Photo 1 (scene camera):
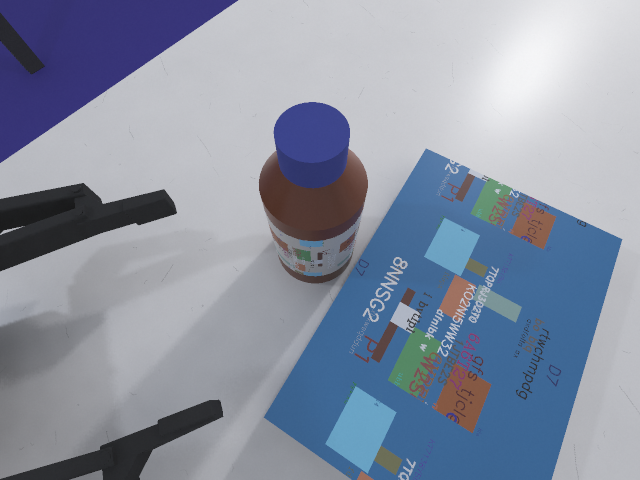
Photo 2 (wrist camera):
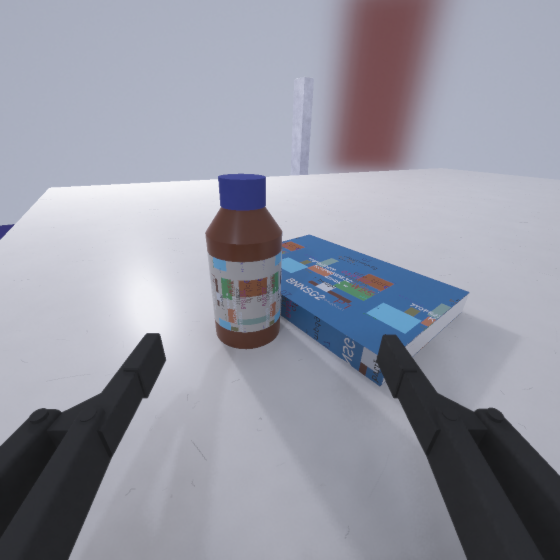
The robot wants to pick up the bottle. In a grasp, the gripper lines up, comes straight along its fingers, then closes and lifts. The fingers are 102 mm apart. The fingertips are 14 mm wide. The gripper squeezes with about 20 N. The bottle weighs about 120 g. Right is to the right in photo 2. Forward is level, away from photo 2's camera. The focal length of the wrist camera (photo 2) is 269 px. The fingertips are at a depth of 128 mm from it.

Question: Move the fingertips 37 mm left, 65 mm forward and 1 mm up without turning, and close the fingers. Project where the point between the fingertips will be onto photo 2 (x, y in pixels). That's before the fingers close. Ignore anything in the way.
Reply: (220, 280)

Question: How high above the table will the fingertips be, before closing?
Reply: 44 mm

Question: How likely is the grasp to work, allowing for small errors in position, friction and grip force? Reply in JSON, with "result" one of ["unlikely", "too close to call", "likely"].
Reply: {"result": "too close to call"}

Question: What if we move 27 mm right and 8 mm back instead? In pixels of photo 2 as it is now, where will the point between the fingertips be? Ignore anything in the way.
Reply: (332, 360)
